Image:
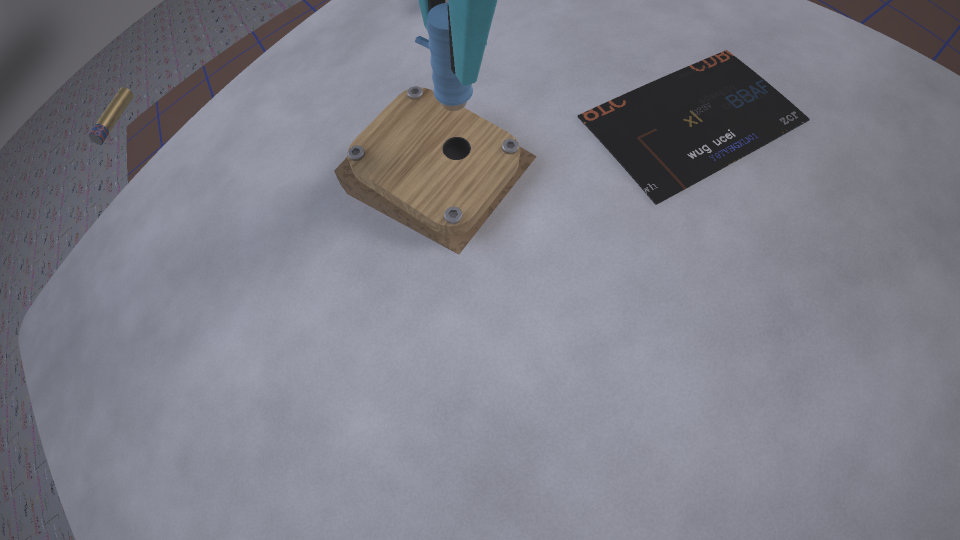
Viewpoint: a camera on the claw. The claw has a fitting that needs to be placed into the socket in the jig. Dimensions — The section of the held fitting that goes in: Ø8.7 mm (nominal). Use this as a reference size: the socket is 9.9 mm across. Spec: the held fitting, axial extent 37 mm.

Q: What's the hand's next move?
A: It's lined up and straight, so push it straight in.
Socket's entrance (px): (456, 148)
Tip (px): (453, 101)
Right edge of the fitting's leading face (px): (466, 100)
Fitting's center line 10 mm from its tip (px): (452, 81)
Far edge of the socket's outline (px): (455, 137)
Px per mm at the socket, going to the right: 2.7
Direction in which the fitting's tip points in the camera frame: [0.00, 0.35, 0.94]
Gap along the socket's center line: 27.7 mm
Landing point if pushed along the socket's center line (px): (456, 148)
